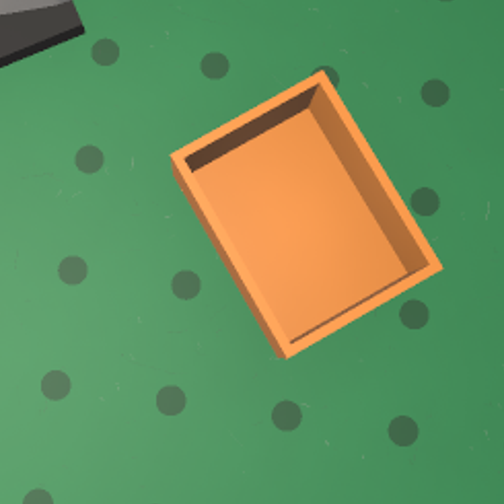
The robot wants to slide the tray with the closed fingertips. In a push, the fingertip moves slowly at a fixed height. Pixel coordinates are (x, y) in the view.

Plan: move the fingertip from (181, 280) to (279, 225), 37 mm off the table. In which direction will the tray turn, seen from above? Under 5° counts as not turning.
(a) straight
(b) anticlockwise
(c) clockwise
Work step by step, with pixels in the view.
In the view, it goes mostly right.
The center of mass is at (298, 220). Projected to the push's height, it's at (303, 213).
The push's line passes through the center of mass.
Pushing right, through the center of mass, slides it with almost no turn.
Answer: a
